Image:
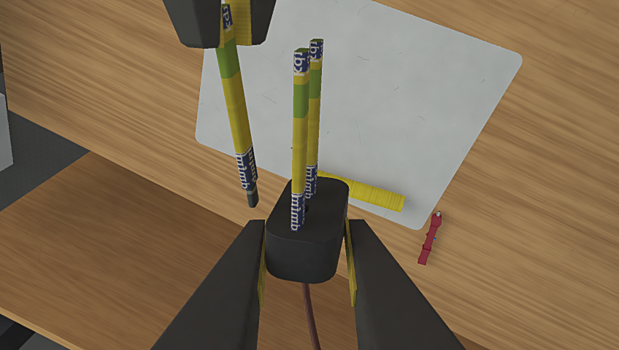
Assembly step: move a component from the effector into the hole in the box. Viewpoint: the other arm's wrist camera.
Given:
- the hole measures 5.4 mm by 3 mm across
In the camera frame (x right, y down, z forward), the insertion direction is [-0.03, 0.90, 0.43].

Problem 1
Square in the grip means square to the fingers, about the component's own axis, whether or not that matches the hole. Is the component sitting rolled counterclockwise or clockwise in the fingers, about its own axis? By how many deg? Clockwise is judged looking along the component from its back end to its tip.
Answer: Hard to tell from this view: probably between 5° counterclockwise and 38° counterclockwise. A closer look or another angle would help.
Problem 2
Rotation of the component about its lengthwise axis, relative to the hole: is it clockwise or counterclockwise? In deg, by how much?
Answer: Can't tell exactly from this view: probably between 15° clockwise and 18° counterclockwise. A closer look or another angle would help.
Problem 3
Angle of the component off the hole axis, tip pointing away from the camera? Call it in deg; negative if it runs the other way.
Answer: 7
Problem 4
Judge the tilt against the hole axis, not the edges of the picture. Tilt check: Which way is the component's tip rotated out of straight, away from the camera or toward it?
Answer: The tip is rotated 7° away from the camera.
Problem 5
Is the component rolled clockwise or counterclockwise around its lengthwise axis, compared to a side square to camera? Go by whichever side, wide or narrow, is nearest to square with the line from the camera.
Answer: clockwise
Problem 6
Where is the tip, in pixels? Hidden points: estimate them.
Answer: (254, 203)
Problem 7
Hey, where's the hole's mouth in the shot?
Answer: (304, 208)
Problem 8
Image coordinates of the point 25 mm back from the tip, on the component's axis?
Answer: (242, 139)
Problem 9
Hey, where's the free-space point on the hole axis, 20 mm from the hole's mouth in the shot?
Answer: (306, 155)
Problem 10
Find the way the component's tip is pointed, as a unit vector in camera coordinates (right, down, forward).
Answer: [0.07, 0.83, 0.55]
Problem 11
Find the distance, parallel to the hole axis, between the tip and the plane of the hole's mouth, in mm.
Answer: 1.9 mm
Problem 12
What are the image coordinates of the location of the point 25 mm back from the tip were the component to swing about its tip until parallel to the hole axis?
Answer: (252, 135)
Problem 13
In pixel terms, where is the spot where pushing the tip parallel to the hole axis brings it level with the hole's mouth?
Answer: (254, 208)
